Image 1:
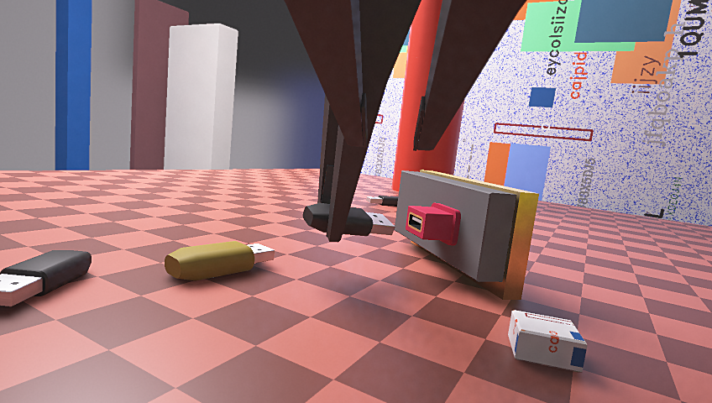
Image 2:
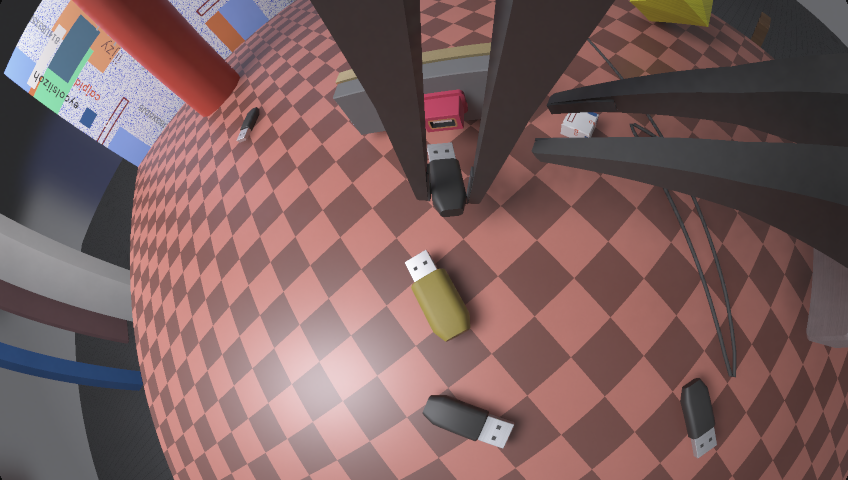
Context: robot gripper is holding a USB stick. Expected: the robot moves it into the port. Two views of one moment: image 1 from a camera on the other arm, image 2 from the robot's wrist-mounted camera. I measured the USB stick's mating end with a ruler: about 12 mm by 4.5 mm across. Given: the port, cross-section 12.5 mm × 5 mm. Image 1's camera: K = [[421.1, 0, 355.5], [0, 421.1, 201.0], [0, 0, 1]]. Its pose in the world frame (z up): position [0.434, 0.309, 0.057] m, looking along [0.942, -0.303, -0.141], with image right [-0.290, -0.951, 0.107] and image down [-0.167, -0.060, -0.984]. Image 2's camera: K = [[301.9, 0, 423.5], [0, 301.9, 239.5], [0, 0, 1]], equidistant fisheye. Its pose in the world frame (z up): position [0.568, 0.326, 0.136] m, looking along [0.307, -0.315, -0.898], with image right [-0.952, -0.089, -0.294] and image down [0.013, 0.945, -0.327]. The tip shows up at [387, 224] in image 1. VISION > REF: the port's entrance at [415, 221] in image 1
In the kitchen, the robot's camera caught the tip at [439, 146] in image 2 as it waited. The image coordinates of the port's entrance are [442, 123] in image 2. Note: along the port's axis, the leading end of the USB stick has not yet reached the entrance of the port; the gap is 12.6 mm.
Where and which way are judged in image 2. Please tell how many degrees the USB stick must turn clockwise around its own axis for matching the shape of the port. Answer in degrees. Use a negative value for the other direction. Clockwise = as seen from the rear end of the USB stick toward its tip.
-15
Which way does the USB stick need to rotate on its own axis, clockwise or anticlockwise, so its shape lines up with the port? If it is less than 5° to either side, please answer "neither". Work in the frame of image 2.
anticlockwise
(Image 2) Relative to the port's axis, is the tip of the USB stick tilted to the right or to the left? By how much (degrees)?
11° left
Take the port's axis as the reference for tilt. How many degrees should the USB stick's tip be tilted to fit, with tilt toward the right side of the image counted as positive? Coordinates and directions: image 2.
11°
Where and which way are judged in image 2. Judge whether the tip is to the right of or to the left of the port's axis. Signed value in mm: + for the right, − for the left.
-1
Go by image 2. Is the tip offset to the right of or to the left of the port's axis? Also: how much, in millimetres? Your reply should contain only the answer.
1 mm left
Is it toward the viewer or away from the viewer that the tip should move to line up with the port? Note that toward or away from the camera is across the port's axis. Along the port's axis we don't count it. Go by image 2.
toward
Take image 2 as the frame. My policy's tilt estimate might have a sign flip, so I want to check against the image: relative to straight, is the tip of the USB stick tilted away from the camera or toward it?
The tip is tilted away from the camera.
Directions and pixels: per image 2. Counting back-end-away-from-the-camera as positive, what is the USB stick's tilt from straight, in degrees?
-9 degrees
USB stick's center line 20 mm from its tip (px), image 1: [348, 220]
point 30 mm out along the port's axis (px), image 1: [350, 218]
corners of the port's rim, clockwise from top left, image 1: [410, 213], [421, 219], [420, 230], [408, 224]
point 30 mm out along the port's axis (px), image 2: [438, 174]
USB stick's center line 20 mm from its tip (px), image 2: [445, 178]
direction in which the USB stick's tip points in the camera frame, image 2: [-0.10, -0.88, 0.46]
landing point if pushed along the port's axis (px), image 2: [441, 126]
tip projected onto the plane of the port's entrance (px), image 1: [413, 225]
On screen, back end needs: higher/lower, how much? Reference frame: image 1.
Lower, 3°
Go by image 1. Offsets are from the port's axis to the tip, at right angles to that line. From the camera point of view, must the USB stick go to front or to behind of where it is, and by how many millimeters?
To front, 2 mm
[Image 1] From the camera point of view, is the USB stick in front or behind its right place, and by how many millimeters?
Behind, 2 mm
